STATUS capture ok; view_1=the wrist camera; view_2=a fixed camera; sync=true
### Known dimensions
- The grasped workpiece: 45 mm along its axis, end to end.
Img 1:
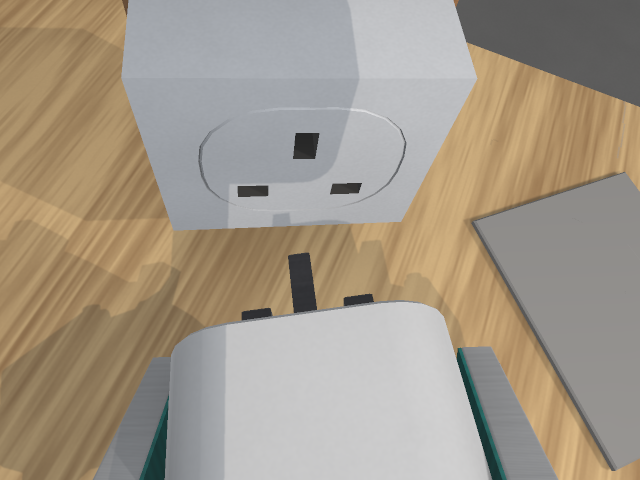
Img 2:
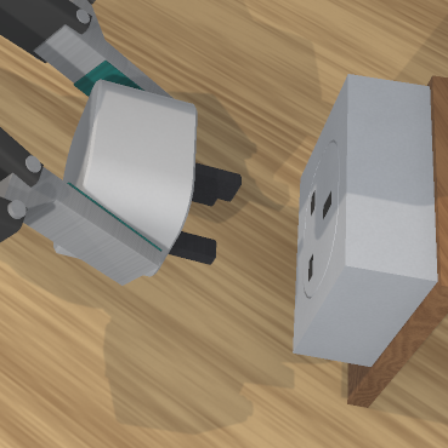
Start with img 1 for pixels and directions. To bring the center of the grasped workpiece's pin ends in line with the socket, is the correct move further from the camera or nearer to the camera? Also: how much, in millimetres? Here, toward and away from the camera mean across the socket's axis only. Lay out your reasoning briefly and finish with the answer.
Img 1: tip at (303, 283), socket at (303, 167)
Img 2: tip at (227, 204), socket at (320, 218)
Let g be the gap along the axis, d the offset away from img 1's camera, and s the offset to the right in img 1
s ≈ -2.2 mm
In img 1 it looks 23.2 mm out along the axis: 0.83 g + 0.56 d + 0.01 s = 23.2
In img 2 it looks 0.3 mm across the axis (down is positive): 0.63 d + 0.77 s = 0.3
Solving: g = 25.8 mm, d = 3.2 mm
Answer: 3.2 mm nearer
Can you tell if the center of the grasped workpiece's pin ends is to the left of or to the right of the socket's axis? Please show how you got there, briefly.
Tip at (303, 283), socket at (303, 167)
Gap along the axis ≈ 25.9 mm
Pushed straight in, it lands at (294, 175)
Its miss has a component of 9.8 px to the left
Scale that way ≈ 4.51 px/mm
Offset = 9.8 / 4.51 = 2.2 mm
Answer: left
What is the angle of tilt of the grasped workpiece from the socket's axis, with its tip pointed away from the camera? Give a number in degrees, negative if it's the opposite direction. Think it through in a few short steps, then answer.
If it were straight, the grasped workpiece would be seen about 69° from end-on
It's seen about 59° from end-on
Its rear end leans 69 - 59 = 10° nearer to the camera, so its tip points further from the camera
Answer: +10
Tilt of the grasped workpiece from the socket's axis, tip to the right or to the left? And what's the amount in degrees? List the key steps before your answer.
Tip at (303, 283)
30 mm back along its center line: (322, 436)
If it were straight, that would be at (318, 442)
The difference has a component of 5.0 px to the right
At about 5.8 px/mm, that's 5.0 / 5.8 = 0.9 mm
Its rear end leans asin(0.9 / 30) = 2° that way, so its tip points to the left
Answer: 2° left
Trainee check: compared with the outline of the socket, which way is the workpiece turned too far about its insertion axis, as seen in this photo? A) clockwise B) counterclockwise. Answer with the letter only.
B
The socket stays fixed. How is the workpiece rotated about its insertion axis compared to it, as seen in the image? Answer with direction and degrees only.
counterclockwise 8 degrees
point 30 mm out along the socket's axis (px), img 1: (316, 296)
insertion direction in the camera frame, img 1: [-0.10, -0.90, 0.43]
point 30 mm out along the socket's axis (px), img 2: (214, 201)
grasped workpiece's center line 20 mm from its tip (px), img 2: (160, 187)
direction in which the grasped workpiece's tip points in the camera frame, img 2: [0.97, 0.25, 0.06]
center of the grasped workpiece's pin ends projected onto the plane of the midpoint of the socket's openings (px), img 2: (317, 219)
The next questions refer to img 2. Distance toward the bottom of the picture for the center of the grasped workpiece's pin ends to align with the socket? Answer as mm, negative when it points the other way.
-0.3
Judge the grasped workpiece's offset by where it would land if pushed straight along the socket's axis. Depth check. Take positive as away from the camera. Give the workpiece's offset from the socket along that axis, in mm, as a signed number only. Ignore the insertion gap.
+3.8
